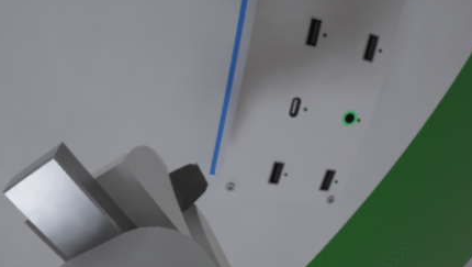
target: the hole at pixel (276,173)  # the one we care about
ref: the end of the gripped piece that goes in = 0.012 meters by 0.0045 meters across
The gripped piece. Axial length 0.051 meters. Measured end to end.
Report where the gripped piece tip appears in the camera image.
x=199, y=176

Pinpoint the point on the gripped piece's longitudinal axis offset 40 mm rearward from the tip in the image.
x=176, y=192

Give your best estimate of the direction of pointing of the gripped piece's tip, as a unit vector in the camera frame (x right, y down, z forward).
[0.28, -0.17, 0.94]

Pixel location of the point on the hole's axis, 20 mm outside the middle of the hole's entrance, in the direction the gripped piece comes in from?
x=284, y=195

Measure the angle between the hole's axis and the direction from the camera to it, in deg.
33.8°

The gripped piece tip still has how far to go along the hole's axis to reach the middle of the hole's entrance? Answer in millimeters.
14.5 mm

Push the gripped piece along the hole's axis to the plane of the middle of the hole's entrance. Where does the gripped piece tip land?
x=198, y=160

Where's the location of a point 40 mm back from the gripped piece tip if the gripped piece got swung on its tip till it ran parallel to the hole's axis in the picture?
x=201, y=232

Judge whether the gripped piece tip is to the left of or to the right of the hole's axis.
left

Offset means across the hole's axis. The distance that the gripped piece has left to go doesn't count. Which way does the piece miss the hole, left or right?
left

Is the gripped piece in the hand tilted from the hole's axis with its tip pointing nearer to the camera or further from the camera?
further

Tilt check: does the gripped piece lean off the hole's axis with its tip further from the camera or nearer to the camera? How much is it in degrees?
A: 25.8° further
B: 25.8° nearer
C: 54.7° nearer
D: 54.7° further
A

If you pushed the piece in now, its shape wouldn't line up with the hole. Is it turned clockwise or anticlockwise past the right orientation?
It's turned anticlockwise past it.

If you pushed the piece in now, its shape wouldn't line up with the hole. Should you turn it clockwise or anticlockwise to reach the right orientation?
Turn it clockwise.

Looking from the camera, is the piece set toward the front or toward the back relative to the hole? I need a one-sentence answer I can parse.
It is set toward the front.

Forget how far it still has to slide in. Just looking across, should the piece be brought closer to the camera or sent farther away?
farther away

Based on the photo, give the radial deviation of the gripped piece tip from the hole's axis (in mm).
40.8 mm
